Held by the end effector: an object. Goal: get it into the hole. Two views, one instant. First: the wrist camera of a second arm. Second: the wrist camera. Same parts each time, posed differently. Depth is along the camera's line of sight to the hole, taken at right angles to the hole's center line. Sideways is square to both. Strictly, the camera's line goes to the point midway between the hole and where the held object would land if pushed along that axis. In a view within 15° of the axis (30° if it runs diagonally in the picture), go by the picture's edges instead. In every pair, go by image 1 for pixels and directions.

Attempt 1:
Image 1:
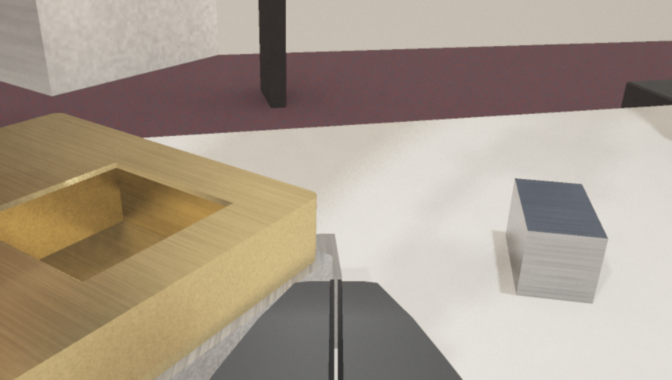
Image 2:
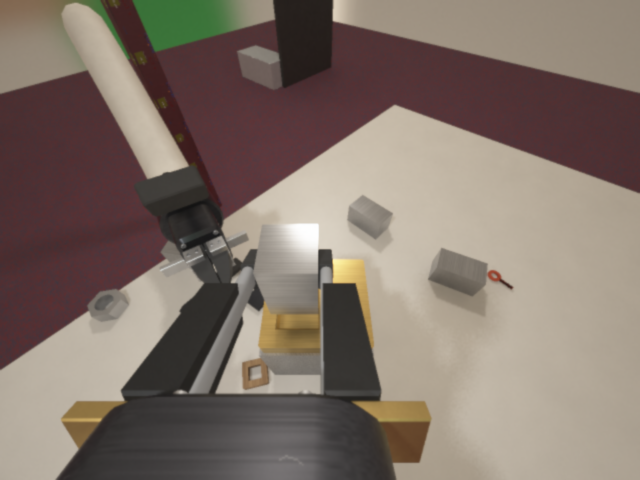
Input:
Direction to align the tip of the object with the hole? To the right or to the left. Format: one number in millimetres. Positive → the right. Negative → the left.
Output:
0
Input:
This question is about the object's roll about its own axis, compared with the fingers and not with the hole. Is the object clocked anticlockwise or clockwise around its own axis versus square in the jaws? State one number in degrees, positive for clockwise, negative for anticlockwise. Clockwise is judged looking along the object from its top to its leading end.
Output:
0.0
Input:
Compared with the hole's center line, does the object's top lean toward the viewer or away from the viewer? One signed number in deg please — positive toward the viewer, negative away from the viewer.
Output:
0.0
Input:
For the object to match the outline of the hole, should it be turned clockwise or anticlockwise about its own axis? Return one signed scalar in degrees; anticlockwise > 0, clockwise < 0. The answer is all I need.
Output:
0.0
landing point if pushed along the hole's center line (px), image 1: (102, 211)

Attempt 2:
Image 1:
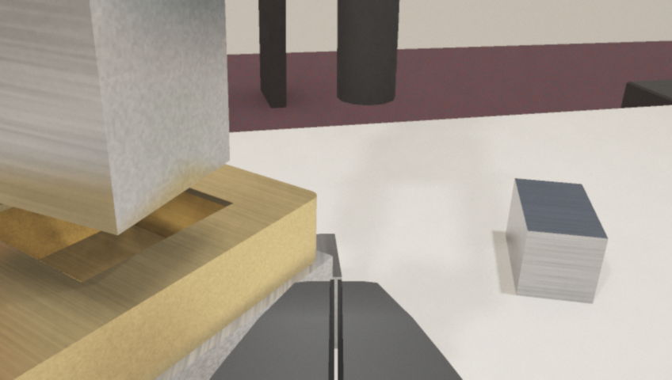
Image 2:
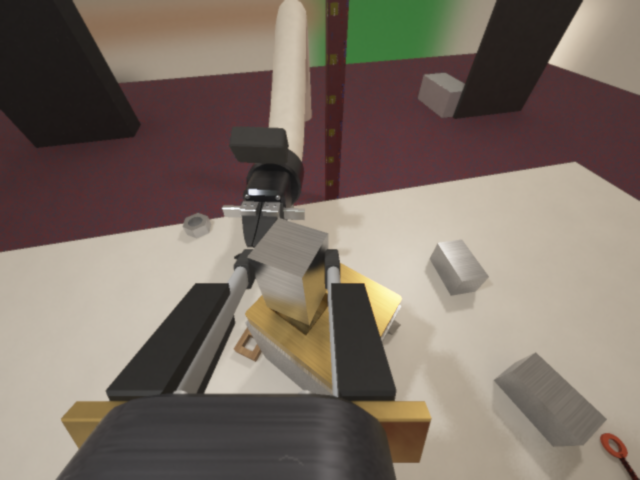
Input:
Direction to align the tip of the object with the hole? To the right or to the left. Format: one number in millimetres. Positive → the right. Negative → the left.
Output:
-2
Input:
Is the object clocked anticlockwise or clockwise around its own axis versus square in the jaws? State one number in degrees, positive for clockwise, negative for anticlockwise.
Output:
+24.5
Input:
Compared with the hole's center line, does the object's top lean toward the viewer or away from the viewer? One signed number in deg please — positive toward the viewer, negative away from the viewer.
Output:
+1.0
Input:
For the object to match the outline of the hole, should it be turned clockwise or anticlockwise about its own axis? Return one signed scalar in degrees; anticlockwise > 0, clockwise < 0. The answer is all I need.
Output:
-11.4
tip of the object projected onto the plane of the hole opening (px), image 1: (110, 214)

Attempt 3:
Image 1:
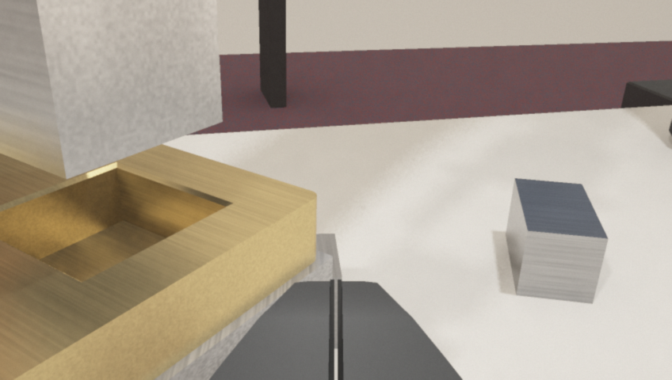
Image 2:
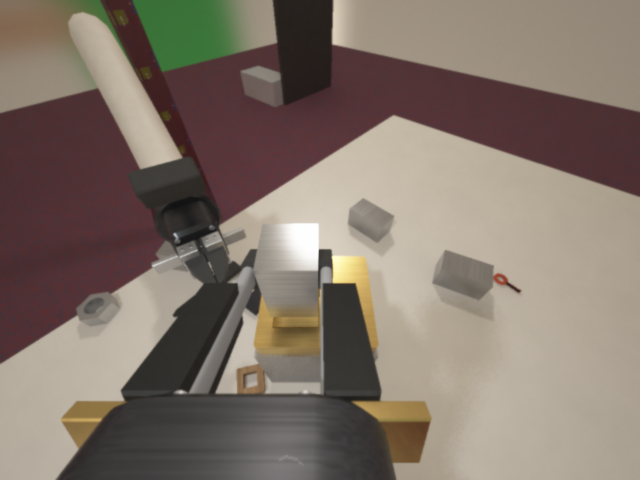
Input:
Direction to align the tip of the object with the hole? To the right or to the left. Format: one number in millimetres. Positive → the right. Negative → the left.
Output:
0
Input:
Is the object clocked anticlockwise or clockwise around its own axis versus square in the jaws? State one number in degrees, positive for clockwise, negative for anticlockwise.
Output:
0.0
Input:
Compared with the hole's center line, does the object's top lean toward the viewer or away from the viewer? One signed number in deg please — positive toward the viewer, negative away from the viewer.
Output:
0.0
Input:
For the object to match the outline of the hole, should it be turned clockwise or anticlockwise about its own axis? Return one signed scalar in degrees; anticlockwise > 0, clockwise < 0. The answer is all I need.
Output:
0.0
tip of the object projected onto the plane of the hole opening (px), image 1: (102, 211)
